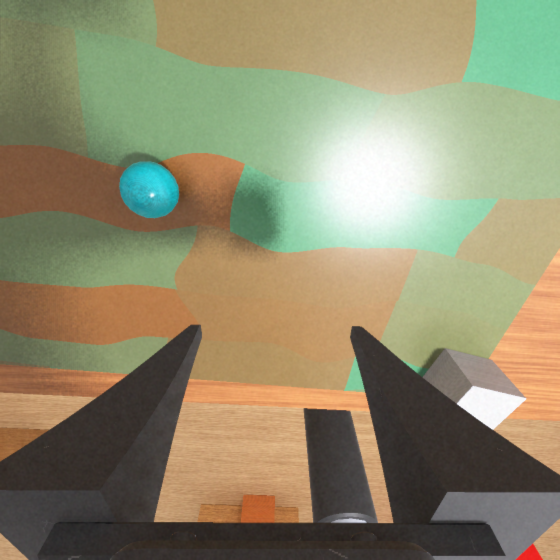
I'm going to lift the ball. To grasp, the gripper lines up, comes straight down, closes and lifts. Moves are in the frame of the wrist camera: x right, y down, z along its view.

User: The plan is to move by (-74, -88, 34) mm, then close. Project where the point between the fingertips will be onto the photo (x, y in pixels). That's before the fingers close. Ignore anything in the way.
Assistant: (146, 165)

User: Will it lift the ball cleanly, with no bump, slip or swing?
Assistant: No

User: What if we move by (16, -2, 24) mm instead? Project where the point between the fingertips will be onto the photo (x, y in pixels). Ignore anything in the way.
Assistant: (307, 319)

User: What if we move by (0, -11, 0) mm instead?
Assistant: (276, 305)

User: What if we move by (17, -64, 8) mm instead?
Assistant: (311, 194)

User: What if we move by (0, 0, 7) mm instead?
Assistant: (276, 327)

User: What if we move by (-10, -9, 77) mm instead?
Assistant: (264, 298)

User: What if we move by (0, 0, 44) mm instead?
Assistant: (277, 317)

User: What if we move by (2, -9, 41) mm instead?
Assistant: (279, 303)

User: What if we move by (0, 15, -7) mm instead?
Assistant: (276, 369)
